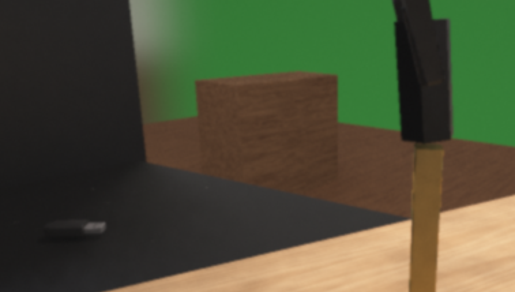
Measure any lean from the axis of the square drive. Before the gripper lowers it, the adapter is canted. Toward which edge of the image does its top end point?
Left
